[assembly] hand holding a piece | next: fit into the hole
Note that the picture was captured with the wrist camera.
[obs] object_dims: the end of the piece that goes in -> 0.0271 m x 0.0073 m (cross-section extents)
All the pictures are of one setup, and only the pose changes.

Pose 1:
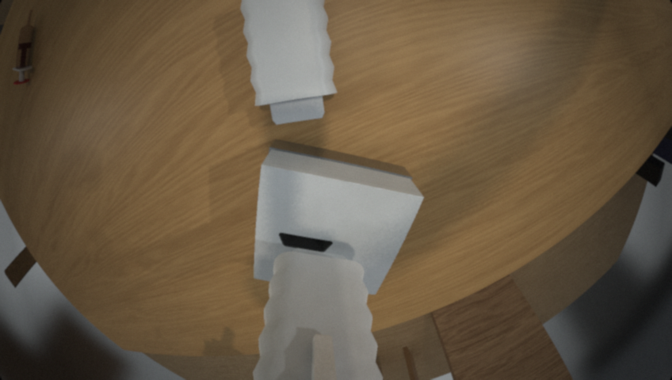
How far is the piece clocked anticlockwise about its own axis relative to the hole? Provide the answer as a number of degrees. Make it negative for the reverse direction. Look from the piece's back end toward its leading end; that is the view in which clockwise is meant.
0.0
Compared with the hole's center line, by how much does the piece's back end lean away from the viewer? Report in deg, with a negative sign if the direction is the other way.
0.0
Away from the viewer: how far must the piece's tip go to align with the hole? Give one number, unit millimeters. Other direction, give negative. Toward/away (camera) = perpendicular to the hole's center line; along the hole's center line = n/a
-1.0
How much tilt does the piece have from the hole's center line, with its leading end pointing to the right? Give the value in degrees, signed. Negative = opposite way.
+0.2
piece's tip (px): [318, 256]
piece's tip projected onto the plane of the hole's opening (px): [318, 245]
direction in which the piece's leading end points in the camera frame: [-0.04, -0.46, 0.89]
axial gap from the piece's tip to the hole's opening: 8.5 mm

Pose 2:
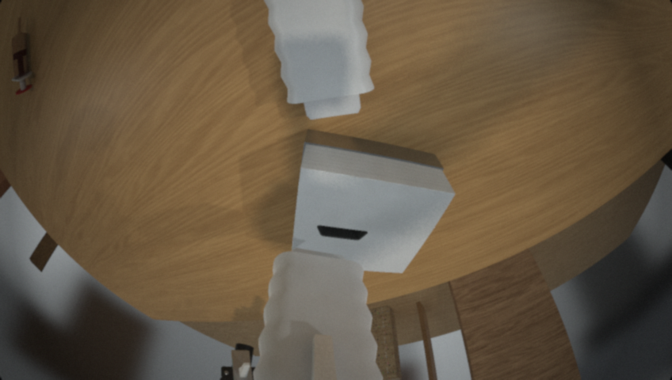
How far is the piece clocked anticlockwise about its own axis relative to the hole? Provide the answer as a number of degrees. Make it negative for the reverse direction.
-3.6
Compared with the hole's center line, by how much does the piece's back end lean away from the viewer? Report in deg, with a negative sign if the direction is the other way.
-11.7
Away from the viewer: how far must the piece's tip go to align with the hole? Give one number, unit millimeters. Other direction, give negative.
+2.3
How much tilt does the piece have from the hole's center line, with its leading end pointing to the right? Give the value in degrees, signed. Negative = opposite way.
-2.6
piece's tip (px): [318, 256]
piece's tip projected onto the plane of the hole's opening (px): [320, 230]
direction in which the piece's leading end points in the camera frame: [-0.05, -0.46, 0.89]
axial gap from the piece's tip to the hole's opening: 17.9 mm

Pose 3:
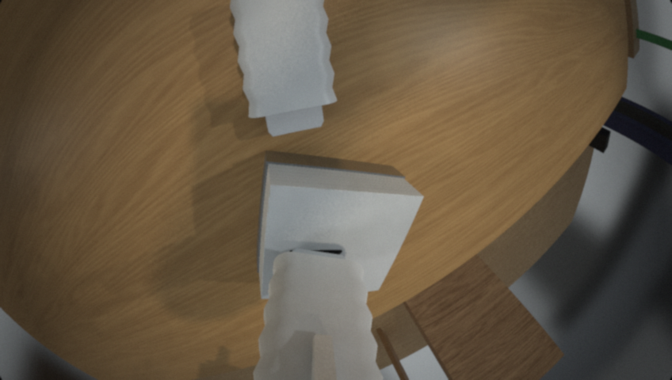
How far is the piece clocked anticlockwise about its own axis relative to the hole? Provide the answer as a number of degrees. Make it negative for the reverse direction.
0.0
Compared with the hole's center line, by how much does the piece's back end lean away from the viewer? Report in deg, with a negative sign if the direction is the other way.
-5.0
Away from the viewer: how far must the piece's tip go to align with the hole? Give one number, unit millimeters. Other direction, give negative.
+2.5
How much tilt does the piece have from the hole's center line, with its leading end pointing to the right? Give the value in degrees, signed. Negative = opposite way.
+13.2
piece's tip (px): [318, 256]
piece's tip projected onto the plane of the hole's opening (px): [316, 252]
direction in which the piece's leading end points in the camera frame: [-0.05, -0.46, 0.89]
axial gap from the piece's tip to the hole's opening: 3.1 mm
